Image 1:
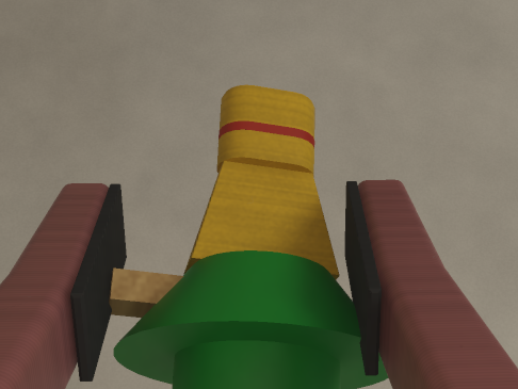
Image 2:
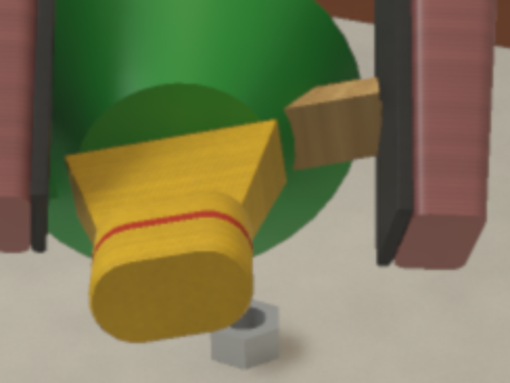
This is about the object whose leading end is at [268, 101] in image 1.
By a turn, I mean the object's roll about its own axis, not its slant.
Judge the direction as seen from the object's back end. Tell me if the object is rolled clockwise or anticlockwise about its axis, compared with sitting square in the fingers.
Clockwise

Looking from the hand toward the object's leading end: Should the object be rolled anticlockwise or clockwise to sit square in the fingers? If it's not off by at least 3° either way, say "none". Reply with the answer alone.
Anticlockwise

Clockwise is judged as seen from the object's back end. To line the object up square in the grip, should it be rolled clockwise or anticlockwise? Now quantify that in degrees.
14° anticlockwise

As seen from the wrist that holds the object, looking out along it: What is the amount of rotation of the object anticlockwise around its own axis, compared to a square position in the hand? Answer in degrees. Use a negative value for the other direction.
-14

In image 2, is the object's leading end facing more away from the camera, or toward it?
Toward
